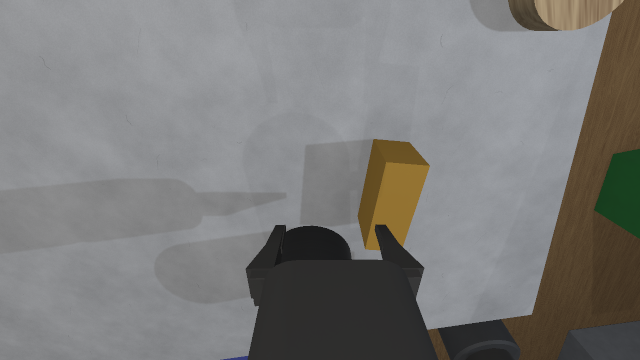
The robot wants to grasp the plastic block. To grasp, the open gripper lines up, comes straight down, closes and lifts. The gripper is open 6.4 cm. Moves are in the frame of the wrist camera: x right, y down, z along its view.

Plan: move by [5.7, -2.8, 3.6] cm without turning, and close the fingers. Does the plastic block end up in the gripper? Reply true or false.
true

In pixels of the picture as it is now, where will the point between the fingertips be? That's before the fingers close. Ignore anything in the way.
[394, 186]

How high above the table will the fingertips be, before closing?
1.5 cm

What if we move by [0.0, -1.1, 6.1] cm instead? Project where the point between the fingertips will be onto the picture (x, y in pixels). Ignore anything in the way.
[327, 203]

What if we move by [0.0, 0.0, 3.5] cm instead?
[328, 219]

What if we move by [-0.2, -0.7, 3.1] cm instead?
[326, 211]
